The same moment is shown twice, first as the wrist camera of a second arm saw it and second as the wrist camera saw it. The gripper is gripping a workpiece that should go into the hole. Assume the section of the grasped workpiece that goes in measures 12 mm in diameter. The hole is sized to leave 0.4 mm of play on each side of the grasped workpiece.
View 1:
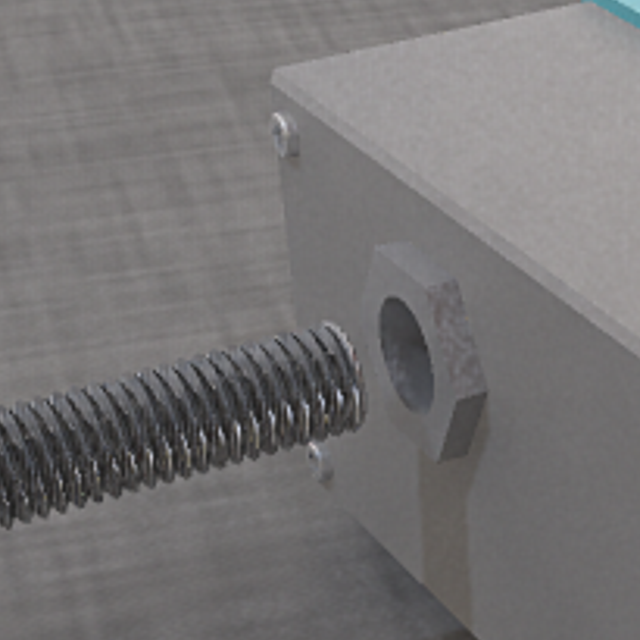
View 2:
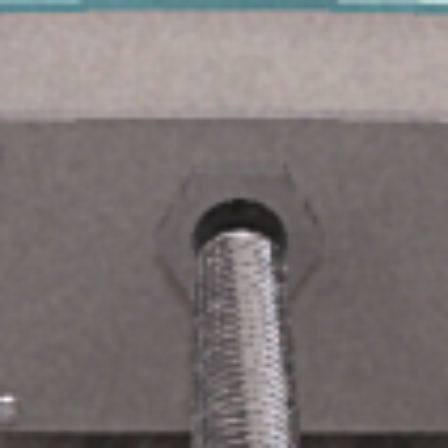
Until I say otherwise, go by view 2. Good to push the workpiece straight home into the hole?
Yes. It's lined up and straight, so push it straight in.
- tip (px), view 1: [343, 375]
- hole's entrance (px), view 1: [406, 356]
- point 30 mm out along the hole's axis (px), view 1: [144, 428]
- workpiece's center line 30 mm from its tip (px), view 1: [75, 448]
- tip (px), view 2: [240, 268]
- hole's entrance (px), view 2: [239, 241]
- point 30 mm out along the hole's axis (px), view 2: [244, 359]
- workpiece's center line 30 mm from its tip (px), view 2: [244, 394]
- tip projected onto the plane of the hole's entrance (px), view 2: [239, 242]
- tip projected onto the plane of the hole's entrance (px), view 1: [406, 358]
